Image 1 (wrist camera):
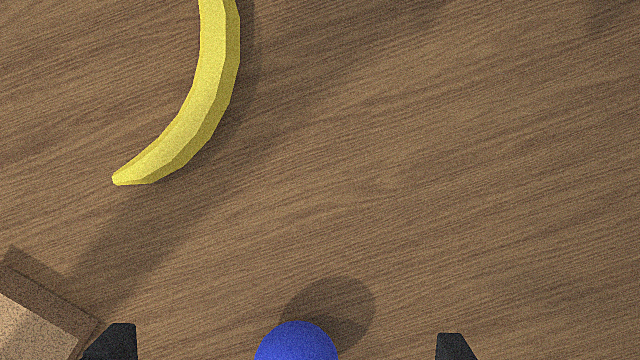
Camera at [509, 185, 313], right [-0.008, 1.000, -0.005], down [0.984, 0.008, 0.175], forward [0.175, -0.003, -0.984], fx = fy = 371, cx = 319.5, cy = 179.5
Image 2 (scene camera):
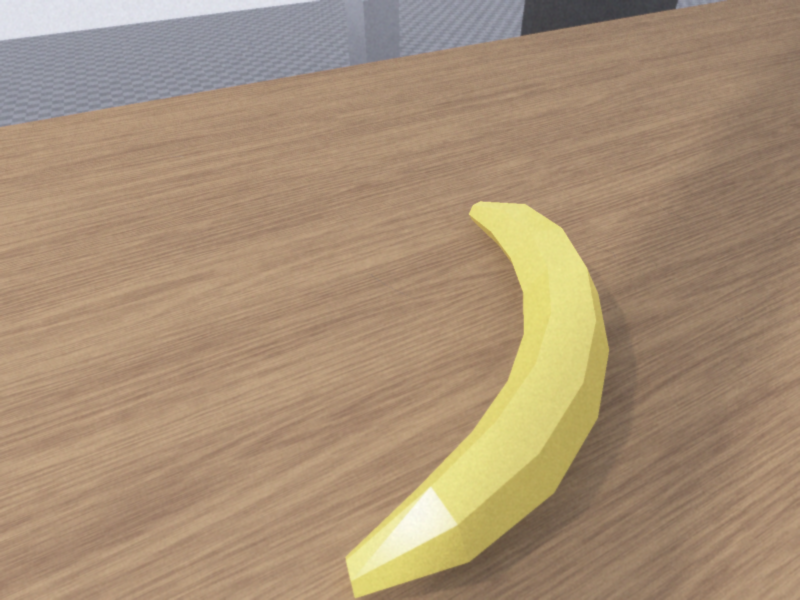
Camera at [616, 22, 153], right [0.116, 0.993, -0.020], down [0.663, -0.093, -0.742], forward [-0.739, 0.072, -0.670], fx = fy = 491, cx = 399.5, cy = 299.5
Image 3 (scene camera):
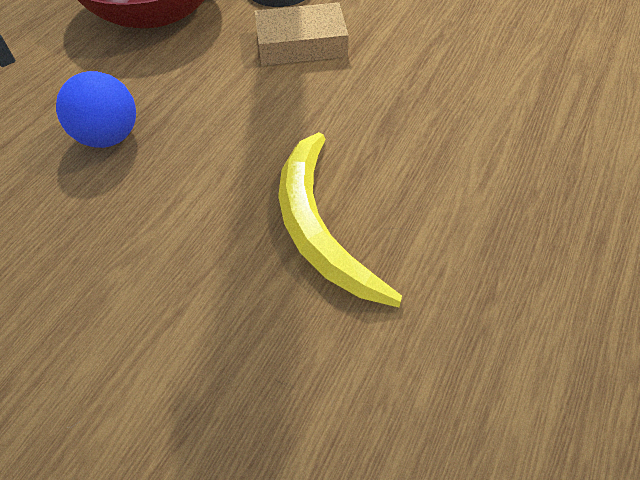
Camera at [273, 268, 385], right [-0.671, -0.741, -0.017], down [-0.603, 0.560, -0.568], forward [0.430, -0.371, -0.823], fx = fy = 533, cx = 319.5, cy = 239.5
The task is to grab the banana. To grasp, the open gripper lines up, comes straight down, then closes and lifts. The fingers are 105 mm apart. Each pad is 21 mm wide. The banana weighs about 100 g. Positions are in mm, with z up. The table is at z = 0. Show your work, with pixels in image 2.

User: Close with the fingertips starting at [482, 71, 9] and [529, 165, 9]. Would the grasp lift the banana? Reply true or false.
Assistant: Open fingertips: [489, 334] and [788, 404]
Their height above the table: 9 mm
Way in: clear.
The fingers overlap it by 18 mm from their tips.
Width at the pads: 32 mm
Once gripped, the pads press on it head-on.
Weight: about 100 g
Center of mass: [532, 337], 12 mm horizontally from the middle of where it's gripped
The pads can hold that.
Answer: true
